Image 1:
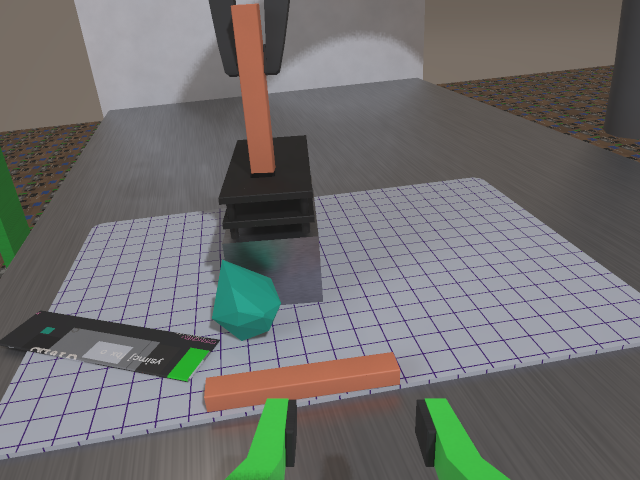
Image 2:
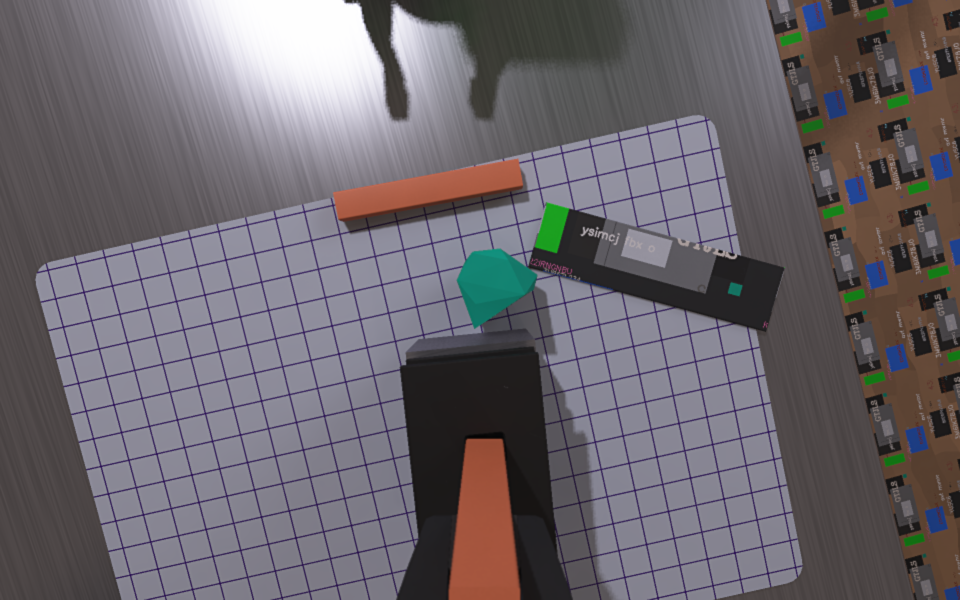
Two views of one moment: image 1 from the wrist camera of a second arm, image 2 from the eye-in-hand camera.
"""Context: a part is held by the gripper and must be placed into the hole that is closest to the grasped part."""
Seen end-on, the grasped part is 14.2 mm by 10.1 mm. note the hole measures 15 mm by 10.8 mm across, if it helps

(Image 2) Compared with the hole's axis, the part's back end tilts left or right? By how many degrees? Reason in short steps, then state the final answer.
Tip at (484,452)
50 mm back along its center line: (484,510)
If it were straight, that would be at (485,511)
The difference has a component of 1.0 px left
At about 3.47 px/mm, that's 1.0 / 3.47 = 0.3 mm
Its back end leans asin(0.3 / 50) = 0° that way
Answer: 0°
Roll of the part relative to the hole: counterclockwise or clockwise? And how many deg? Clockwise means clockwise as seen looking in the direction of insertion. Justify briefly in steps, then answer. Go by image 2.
Across its tip, its midline runs from (466,452) to (503,452)
Matched to the hole, that would run from (466,453) to (502,450)
So it's rolled about 6° clockwise
Answer: clockwise, 6°
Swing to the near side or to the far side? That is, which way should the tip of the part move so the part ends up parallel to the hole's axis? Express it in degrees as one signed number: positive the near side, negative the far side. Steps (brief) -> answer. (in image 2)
Tip at (484,452)
50 mm back along its center line: (484,510)
If it were straight, that would be at (485,511)
The difference has a component of 1.4 px to the near side
At about 3.39 px/mm, that's 1.4 / 3.39 = 0.4 mm
Its back end leans asin(0.4 / 50) = 0° that way
Answer: 0
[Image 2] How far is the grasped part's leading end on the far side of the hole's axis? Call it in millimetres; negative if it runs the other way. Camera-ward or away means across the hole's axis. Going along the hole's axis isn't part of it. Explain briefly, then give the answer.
Image 2: tip at (484,452), hole at (485,448)
Image 1: tip at (263,170), hole at (263,174)
Let g be the gap along the axis, d the offset away from image 2's camera, and s the offset to the right in image 2
s ≈ -0.5 mm
In image 2 it looks 1.4 mm out along the axis: 0.32 g + 0.95 d = 1.4
In image 1 it looks 2.5 mm out along the axis: 0.95 g + 0.32 d + 0.05 s = 2.5
Solving: g = 2.4 mm, d = 0.7 mm
Answer: 0.7
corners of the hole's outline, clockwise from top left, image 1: (251,172), (275,170), (274,176), (250,178)
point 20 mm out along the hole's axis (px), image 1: (259,143)
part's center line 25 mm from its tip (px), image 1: (259,131)
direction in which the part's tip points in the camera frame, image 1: [0.05, 0.89, 0.46]
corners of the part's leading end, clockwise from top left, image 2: (466,439), (503,439), (502,464), (466,464)
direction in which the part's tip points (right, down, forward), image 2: [0.00, -0.04, 1.00]
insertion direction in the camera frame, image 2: [-0.01, -0.05, 1.00]
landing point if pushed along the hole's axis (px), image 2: (484,449)
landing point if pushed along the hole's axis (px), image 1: (263,173)
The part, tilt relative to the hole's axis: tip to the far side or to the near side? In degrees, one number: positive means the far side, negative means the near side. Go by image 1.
1
